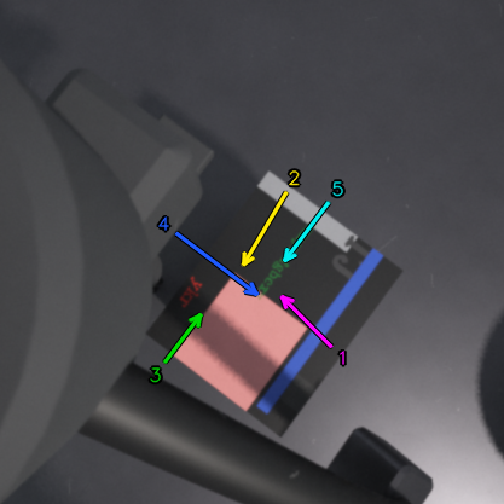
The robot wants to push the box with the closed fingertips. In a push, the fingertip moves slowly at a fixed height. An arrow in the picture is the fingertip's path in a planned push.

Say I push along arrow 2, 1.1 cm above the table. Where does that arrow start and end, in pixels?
From (286, 193) to (243, 264)

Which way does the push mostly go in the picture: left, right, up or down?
down

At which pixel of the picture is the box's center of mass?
(265, 298)

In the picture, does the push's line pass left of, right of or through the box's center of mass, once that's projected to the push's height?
Left of it

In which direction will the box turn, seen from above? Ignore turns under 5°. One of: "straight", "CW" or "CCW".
CCW
